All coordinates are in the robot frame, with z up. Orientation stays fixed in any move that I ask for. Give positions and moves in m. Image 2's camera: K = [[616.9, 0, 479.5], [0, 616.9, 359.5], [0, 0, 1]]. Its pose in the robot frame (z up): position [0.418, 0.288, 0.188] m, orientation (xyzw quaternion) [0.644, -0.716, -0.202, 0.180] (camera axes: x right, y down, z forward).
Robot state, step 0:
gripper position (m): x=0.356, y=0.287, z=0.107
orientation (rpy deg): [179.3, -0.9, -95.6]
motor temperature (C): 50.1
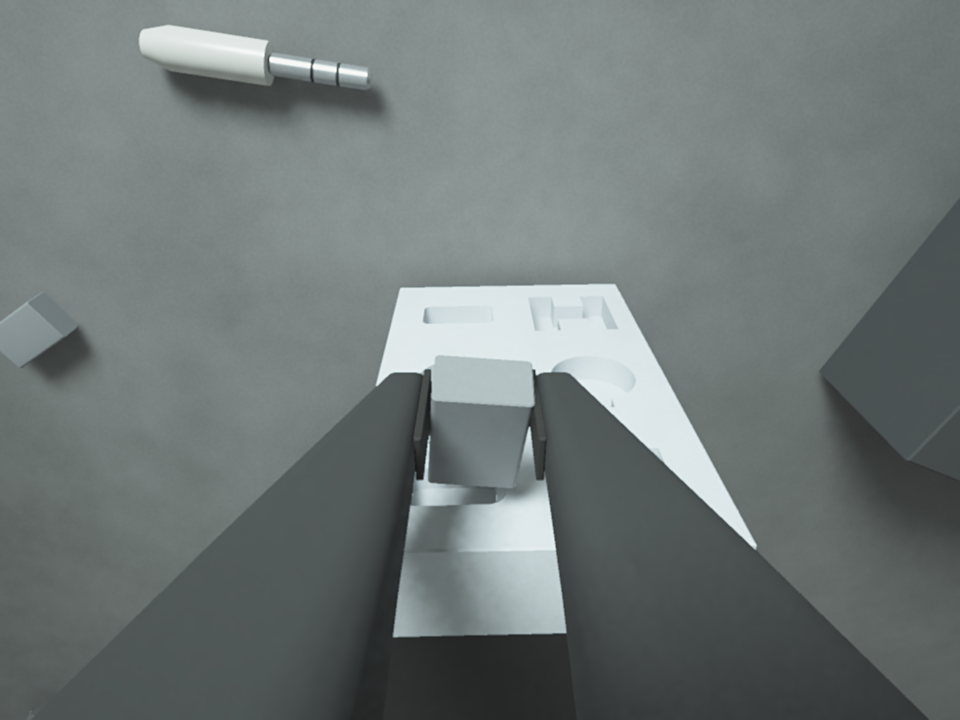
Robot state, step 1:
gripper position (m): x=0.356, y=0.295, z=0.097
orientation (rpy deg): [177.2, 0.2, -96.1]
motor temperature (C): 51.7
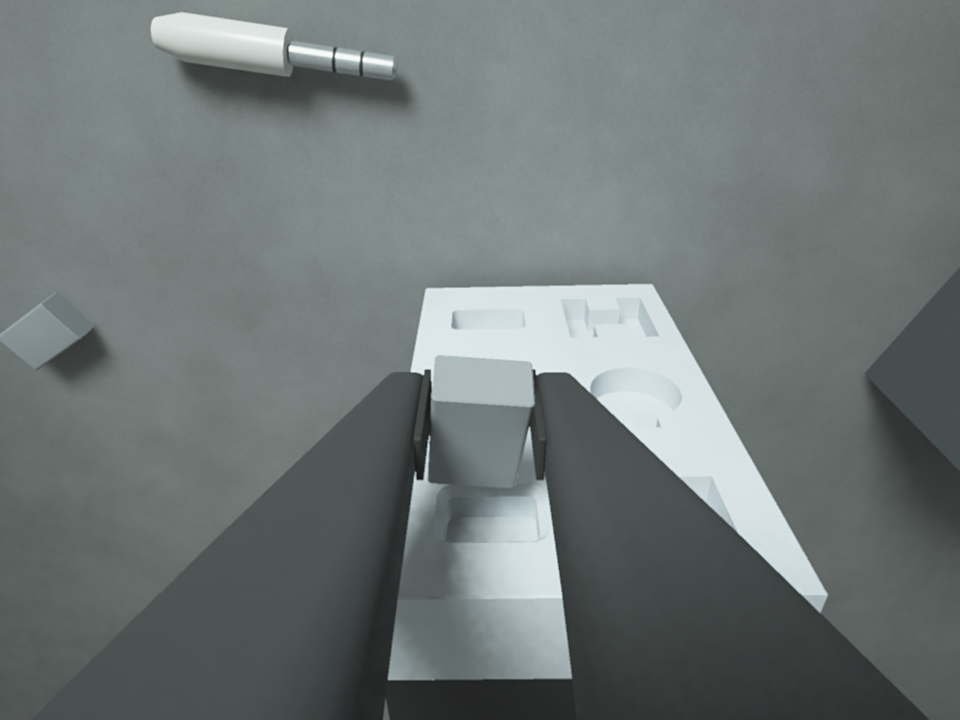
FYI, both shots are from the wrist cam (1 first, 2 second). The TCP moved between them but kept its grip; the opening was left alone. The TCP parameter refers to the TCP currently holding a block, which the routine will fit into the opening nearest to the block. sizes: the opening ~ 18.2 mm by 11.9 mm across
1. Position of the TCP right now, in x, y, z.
x=0.356, y=0.295, z=0.097
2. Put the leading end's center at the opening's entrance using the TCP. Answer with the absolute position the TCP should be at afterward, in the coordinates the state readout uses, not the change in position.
x=0.347, y=0.292, z=0.101
